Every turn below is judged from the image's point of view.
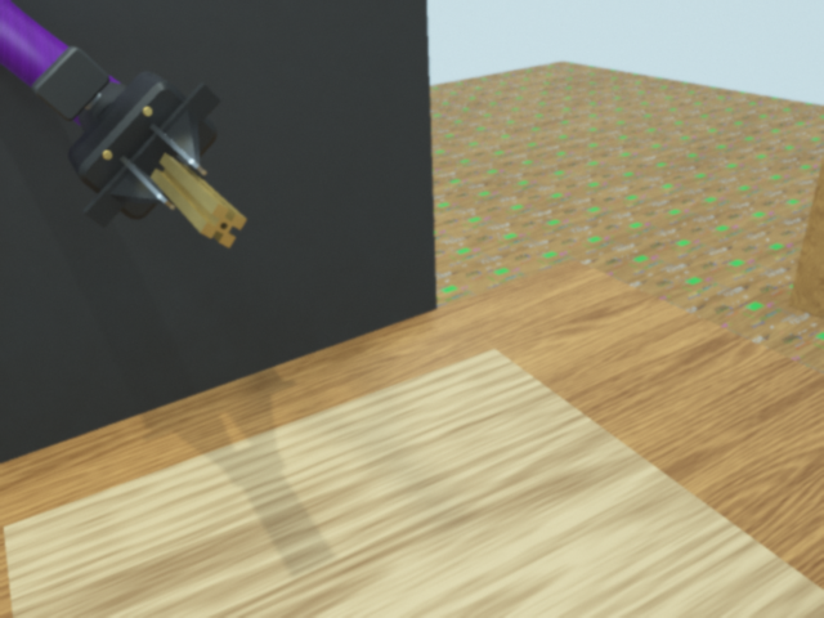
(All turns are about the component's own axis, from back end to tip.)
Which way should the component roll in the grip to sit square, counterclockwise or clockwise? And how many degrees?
12° clockwise
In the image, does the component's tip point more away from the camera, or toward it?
toward
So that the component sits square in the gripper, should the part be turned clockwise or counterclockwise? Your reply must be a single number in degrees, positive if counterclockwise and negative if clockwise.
-12
